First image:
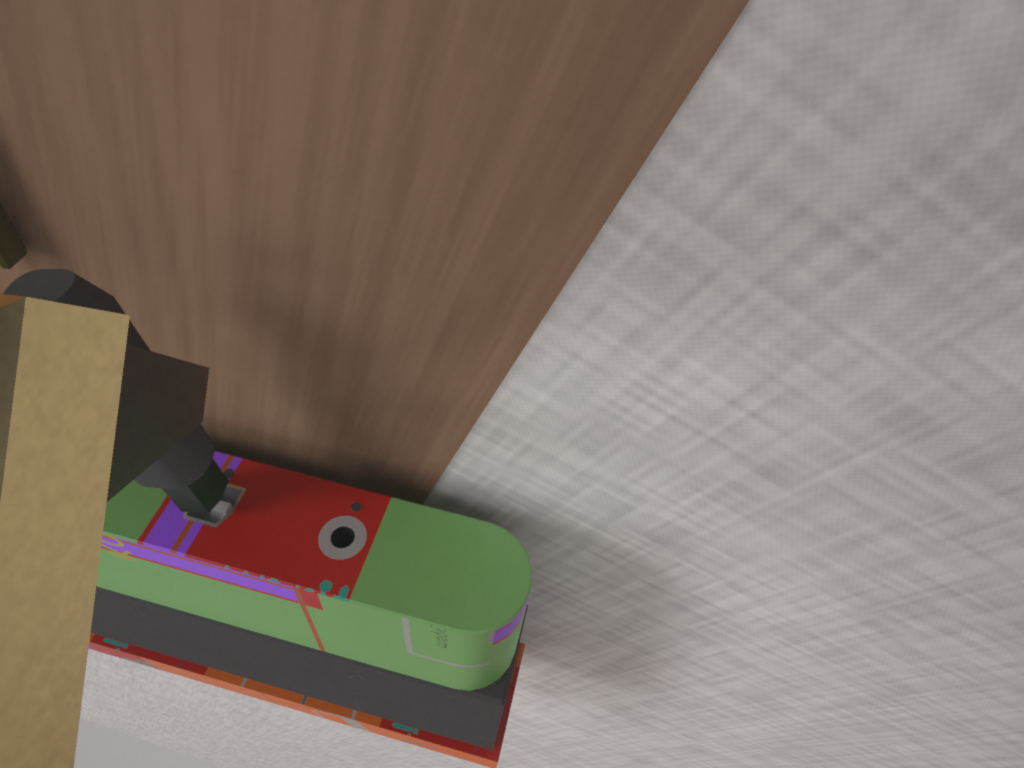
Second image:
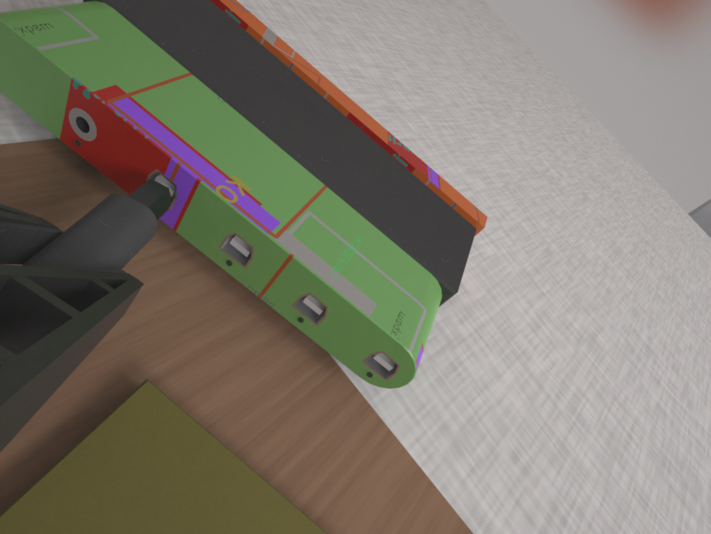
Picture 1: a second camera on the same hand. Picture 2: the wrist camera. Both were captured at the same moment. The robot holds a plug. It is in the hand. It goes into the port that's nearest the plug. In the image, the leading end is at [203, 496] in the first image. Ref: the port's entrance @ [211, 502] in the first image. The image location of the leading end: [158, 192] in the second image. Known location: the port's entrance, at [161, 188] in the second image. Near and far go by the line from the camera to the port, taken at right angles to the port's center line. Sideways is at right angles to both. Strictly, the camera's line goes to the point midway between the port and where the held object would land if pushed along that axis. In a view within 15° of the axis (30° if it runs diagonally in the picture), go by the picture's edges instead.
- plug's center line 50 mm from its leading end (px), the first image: [54, 307]
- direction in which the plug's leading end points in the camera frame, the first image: [0.06, 0.65, 0.76]
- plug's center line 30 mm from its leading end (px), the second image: [87, 256]
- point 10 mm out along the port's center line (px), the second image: [137, 203]
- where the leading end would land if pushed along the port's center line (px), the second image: [164, 188]
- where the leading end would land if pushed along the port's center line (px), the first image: [207, 503]
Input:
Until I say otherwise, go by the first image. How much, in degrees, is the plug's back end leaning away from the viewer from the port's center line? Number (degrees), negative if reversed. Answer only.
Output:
6
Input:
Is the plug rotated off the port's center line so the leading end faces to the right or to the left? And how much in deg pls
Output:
right, 5°
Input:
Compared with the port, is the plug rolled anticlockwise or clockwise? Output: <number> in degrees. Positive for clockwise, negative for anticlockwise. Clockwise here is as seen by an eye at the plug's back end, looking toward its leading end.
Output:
-8
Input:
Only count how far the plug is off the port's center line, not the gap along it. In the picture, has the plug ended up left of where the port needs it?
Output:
Yes
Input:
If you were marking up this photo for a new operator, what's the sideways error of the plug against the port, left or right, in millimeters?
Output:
Left, 0.9 mm
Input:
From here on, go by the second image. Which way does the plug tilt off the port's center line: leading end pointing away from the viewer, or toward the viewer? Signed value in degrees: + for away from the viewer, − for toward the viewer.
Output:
4
